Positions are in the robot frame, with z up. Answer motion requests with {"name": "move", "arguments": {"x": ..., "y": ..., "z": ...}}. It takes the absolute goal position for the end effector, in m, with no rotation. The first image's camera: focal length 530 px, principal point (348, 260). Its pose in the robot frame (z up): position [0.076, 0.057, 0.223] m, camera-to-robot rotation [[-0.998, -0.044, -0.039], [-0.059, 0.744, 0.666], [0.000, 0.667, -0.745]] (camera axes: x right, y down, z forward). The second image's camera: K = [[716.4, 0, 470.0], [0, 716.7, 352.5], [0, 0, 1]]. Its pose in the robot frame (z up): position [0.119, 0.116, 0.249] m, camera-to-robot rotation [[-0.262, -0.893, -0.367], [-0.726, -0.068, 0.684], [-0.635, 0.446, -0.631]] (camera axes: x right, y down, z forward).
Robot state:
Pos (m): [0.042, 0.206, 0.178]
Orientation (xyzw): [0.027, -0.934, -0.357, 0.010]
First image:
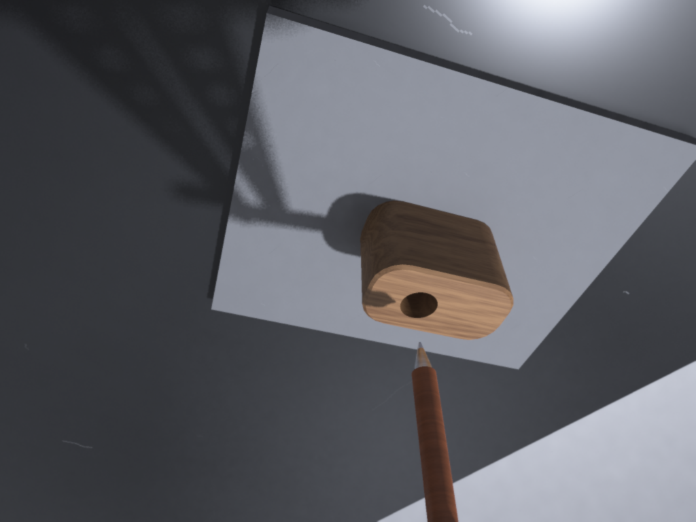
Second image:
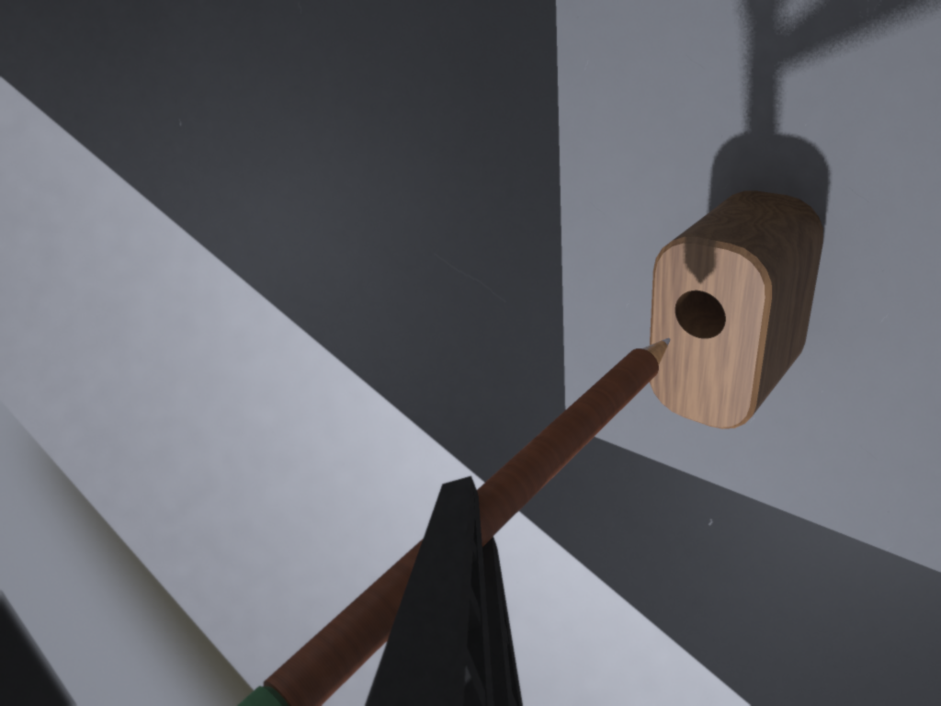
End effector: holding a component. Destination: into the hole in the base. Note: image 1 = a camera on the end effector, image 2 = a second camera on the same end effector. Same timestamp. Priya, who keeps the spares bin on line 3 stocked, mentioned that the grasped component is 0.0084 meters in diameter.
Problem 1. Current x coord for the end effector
0.042
